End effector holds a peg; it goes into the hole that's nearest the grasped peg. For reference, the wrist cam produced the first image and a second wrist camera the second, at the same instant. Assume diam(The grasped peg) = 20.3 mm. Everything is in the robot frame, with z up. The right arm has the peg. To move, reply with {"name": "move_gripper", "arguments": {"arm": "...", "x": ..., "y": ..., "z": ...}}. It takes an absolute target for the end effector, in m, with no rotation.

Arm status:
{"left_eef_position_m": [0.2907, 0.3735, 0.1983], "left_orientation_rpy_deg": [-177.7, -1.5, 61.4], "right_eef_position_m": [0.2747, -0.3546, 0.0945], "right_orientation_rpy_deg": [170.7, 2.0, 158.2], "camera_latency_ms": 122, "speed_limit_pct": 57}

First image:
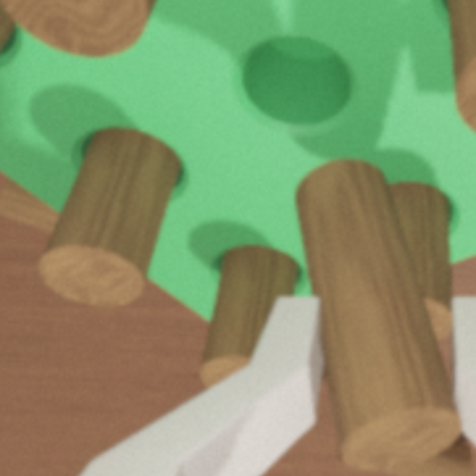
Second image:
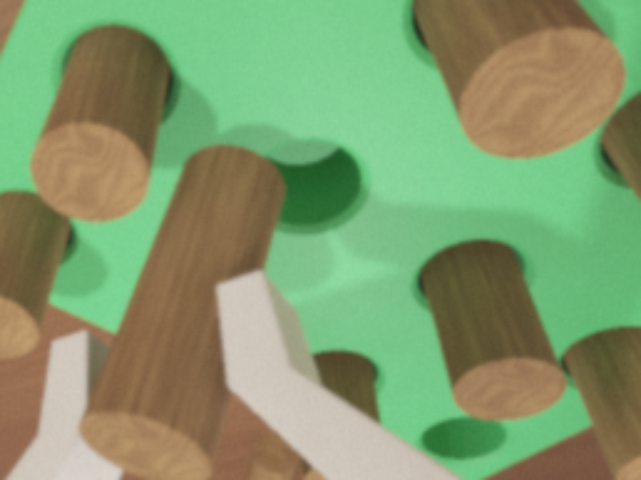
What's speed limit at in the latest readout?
57%
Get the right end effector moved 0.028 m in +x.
{"name": "move_gripper", "arguments": {"arm": "right", "x": 0.3027, "y": -0.3546, "z": 0.0945}}
